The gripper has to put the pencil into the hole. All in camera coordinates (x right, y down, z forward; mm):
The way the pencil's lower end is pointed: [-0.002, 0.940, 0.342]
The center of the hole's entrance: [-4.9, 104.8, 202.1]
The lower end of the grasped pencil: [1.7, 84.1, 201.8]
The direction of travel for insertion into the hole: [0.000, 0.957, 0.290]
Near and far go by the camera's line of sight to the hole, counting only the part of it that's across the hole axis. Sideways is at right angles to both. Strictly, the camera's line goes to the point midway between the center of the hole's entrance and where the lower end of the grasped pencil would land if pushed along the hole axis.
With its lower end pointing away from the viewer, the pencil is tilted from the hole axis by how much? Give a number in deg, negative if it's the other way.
3
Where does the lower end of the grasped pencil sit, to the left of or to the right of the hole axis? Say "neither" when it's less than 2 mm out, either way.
Right
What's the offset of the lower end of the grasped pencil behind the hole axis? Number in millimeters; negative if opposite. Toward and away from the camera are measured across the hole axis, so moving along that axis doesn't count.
5.6
